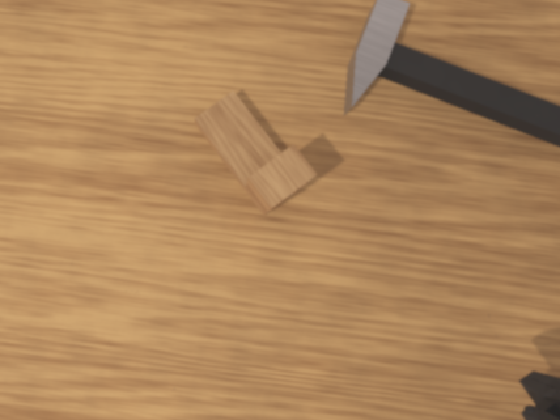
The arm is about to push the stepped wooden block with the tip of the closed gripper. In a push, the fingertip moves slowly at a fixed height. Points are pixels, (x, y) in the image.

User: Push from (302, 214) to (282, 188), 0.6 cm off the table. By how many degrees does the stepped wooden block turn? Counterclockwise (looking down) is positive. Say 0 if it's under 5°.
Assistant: 0
